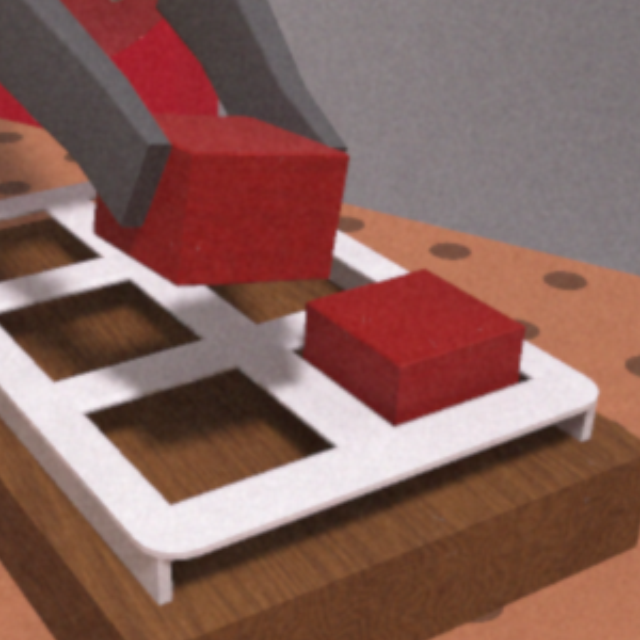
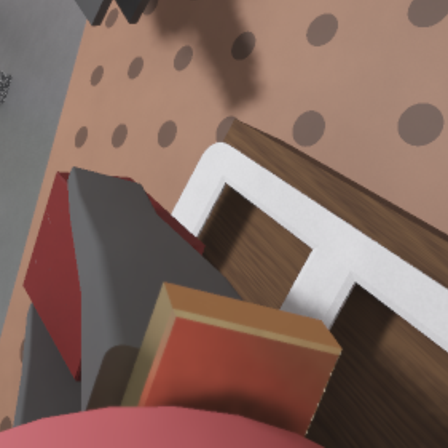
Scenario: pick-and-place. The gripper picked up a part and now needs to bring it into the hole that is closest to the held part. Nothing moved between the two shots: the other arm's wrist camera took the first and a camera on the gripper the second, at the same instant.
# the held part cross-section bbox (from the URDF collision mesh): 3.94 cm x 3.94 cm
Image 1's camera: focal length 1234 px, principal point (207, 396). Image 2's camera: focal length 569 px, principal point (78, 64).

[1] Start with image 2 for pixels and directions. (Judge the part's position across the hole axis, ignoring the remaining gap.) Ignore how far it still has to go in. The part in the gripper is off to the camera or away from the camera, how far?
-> To the camera, 4.2 mm.
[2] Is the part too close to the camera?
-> Yes.
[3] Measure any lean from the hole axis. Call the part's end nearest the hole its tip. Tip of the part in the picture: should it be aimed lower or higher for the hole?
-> lower
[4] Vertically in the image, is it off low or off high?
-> Low
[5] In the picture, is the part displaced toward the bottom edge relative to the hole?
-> Yes
